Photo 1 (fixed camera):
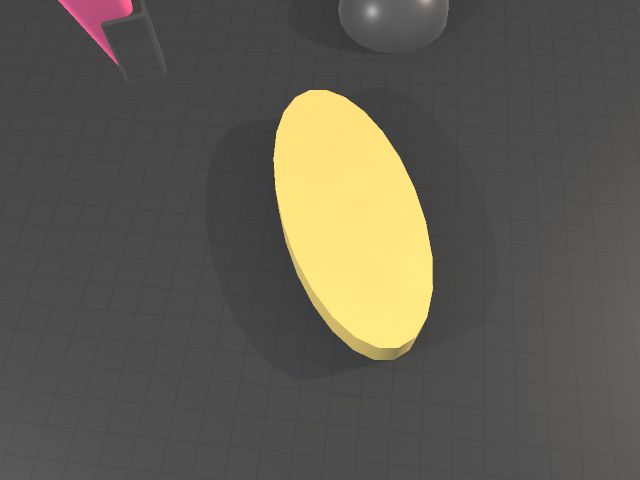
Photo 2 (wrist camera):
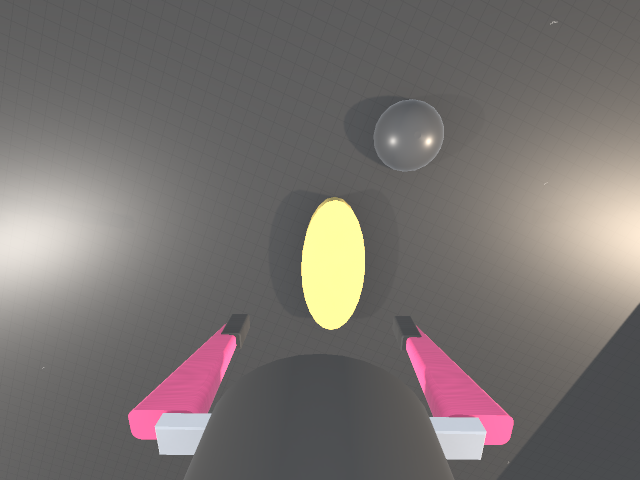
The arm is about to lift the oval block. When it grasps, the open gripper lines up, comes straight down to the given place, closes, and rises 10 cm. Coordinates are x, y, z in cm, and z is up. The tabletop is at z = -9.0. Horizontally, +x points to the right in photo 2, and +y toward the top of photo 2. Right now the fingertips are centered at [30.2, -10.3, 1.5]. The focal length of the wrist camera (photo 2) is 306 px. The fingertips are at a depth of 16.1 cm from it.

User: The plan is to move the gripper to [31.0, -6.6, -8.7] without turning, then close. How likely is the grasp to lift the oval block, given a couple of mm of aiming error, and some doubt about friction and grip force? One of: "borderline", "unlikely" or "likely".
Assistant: borderline
